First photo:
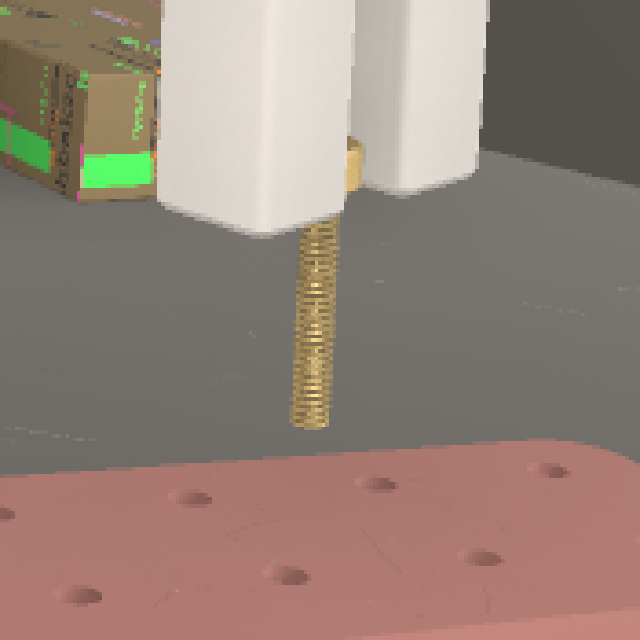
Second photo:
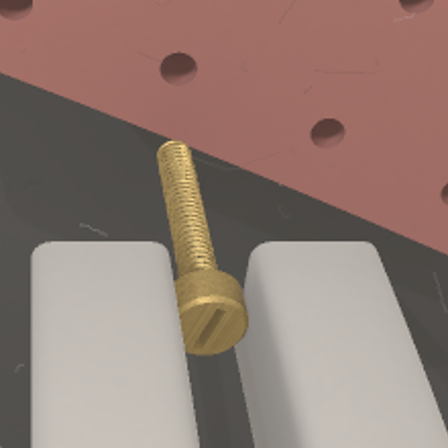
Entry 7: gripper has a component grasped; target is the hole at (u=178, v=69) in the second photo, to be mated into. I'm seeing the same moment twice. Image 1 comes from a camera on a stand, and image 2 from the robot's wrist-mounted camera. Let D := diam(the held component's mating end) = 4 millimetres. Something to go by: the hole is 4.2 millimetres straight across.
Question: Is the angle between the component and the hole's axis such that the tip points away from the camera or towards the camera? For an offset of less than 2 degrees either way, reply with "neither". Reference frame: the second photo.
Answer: neither

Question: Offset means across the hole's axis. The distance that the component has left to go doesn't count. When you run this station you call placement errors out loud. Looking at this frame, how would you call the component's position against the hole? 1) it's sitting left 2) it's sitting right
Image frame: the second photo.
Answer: 1

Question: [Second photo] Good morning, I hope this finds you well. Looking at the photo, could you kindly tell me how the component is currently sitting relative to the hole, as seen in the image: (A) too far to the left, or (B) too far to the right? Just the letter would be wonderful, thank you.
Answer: A

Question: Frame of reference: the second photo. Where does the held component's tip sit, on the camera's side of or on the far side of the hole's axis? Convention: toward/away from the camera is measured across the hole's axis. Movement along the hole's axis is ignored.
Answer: far side
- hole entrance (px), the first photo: (375, 483)
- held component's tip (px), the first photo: (309, 422)
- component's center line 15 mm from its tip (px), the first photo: (317, 277)
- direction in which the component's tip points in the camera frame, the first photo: [-0.06, 0.94, 0.35]
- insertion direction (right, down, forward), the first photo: [-0.11, 0.95, 0.29]
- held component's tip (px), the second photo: (173, 153)
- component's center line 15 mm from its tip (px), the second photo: (190, 236)
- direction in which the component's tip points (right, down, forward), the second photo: [0.00, -0.63, 0.78]
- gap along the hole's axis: 4 mm
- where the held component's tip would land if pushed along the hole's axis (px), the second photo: (172, 136)
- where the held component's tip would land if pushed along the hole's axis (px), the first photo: (306, 457)

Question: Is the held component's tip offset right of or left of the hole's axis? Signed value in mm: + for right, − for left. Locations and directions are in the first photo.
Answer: -7

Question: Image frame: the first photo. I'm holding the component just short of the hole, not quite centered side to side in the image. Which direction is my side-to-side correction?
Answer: Rightward.
